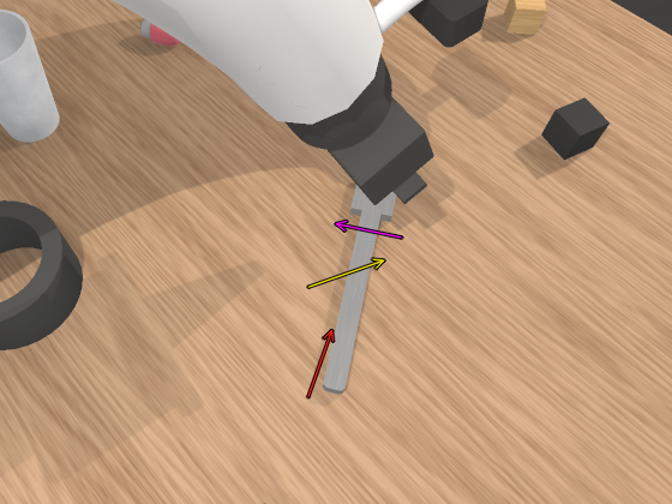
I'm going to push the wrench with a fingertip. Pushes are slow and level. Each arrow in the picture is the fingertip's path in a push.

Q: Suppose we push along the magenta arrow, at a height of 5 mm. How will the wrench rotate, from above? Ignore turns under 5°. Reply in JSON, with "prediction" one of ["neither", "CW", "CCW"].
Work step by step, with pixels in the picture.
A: The push goes from [401, 237] to [336, 223].
In the picture, it goes mostly left.
The center of mass is at [359, 266].
The push's line passes above the center of mass.
Pushing left, above the center of mass, turns it counterclockwise.
Answer: {"prediction": "CCW"}
